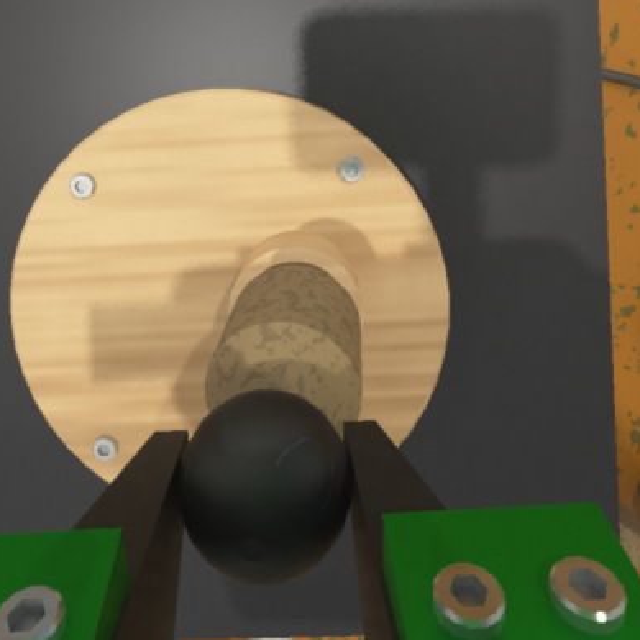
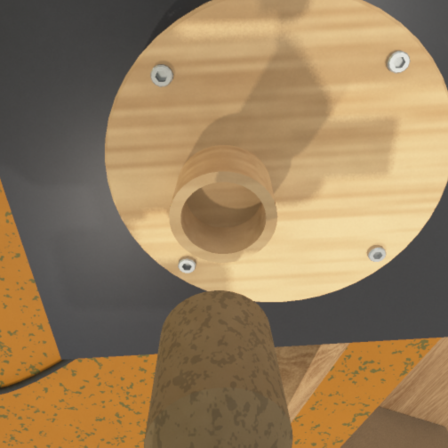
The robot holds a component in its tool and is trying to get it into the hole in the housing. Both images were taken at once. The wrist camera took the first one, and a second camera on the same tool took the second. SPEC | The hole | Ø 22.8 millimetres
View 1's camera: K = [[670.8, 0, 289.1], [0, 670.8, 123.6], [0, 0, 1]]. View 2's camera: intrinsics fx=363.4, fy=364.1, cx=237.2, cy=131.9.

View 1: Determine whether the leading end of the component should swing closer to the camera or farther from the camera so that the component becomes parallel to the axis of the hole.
Farther

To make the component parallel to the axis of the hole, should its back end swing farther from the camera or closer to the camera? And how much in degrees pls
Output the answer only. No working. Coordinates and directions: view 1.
Closer, 7°

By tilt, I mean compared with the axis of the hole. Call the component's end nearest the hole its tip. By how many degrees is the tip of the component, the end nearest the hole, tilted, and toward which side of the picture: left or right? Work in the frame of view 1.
3° to the right

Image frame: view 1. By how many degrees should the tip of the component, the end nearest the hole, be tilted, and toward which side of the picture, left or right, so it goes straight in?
3° to the left

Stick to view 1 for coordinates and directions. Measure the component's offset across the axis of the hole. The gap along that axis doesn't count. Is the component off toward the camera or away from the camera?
toward the camera
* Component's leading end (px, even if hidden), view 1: [295, 325]
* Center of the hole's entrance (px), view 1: [295, 314]
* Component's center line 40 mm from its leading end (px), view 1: [262, 495]
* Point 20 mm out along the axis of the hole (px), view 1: [291, 351]
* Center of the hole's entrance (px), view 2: [223, 219]
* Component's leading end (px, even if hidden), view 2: [216, 335]
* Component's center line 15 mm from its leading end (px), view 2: [218, 408]
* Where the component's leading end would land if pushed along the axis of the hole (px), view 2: [219, 243]
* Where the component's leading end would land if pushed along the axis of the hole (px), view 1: [300, 277]
